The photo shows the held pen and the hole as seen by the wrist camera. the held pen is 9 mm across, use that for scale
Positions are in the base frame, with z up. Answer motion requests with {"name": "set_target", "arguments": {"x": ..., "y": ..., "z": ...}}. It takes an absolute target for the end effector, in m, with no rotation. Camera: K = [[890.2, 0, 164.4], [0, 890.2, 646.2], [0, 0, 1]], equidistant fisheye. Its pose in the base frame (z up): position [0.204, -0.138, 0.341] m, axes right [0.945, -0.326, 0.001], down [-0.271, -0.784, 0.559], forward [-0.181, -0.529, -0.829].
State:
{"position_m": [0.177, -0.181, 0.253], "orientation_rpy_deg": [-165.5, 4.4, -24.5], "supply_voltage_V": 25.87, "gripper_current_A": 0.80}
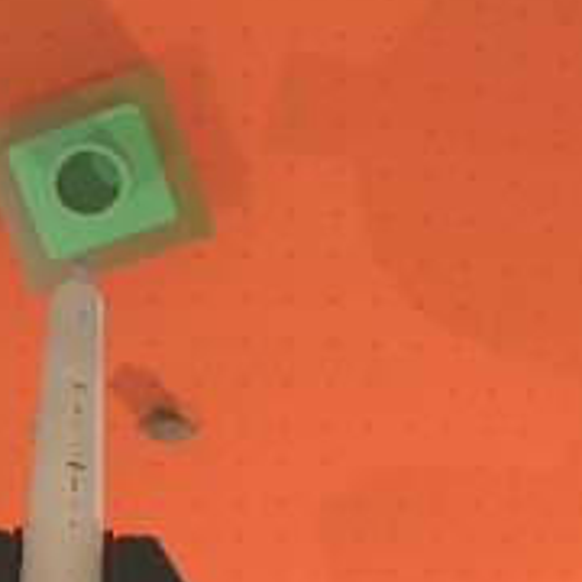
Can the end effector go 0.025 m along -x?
{"name": "set_target", "arguments": {"x": 0.152, "y": -0.181, "z": 0.253}}

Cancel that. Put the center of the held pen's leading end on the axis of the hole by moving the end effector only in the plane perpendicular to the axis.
{"name": "set_target", "arguments": {"x": 0.178, "y": -0.170, "z": 0.253}}
